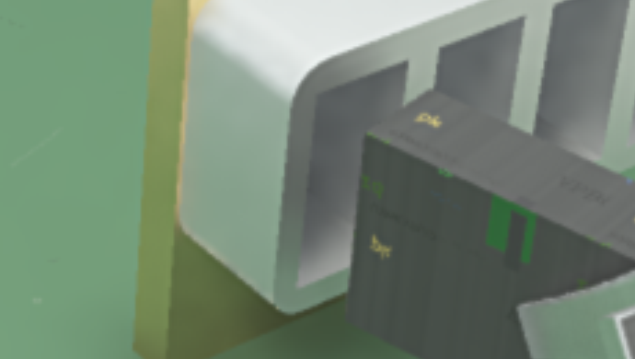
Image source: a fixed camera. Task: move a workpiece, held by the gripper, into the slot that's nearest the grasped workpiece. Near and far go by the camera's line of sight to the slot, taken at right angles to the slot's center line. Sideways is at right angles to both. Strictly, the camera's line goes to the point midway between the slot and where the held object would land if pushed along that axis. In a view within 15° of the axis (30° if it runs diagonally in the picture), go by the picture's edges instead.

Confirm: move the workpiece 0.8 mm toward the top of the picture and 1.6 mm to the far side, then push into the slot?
Not yet. That move goes the wrong way. Swing the workpiece's rear end 10 degrees toward the bottom of the picture and 10 degrees to the near side, pivoting on its leading end. Shift the workpiece 0.8 mm toward the top of the picture and 1.6 mm to the near side. Then guide it straight in.
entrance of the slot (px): (352, 175)
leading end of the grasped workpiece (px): (384, 204)
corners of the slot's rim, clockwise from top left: (316, 94), (409, 58), (385, 251), (296, 289)
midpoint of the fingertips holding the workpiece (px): (595, 308)
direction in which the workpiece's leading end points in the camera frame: [-0.79, -0.40, 0.47]

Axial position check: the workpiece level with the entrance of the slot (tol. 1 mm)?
no
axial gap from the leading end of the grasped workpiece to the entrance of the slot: 10.5 mm
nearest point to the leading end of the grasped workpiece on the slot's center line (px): (383, 199)
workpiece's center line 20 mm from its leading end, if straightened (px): (446, 250)
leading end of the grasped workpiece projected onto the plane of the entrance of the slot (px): (353, 181)
